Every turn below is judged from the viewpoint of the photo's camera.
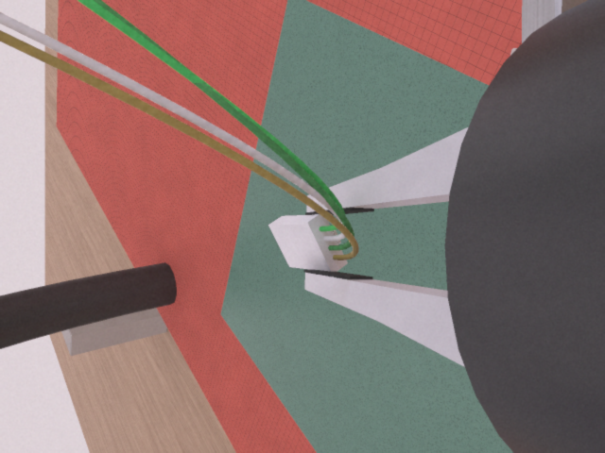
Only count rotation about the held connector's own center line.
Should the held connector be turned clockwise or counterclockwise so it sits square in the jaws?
clockwise
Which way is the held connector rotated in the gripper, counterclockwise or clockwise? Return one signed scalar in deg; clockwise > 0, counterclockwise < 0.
-31.9
